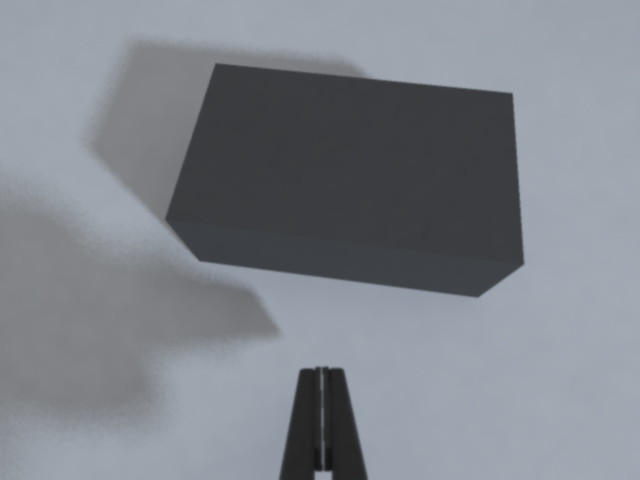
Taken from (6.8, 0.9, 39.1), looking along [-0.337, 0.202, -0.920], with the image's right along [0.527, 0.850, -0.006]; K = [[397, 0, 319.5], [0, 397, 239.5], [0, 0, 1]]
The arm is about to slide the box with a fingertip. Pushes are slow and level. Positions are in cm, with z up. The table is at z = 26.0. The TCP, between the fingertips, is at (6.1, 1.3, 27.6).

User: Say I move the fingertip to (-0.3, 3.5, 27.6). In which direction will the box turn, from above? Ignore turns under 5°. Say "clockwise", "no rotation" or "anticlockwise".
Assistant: clockwise

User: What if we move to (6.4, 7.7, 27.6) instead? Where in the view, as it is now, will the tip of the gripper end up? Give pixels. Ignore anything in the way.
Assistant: (503, 267)

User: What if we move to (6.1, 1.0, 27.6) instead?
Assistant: (314, 382)
